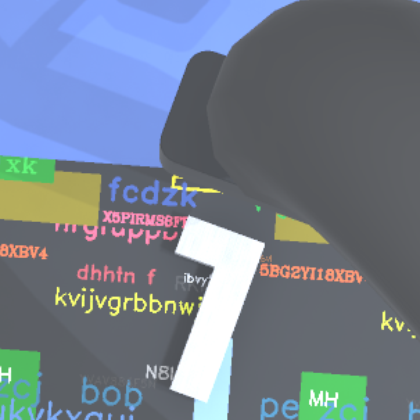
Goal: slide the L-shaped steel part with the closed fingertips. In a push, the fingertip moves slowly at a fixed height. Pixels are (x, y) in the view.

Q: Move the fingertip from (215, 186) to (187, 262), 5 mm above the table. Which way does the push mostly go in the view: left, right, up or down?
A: down

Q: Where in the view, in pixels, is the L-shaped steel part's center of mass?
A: (213, 301)

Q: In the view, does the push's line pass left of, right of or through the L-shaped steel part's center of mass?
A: Left of it

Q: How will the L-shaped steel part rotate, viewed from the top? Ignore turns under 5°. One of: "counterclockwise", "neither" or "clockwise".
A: counterclockwise
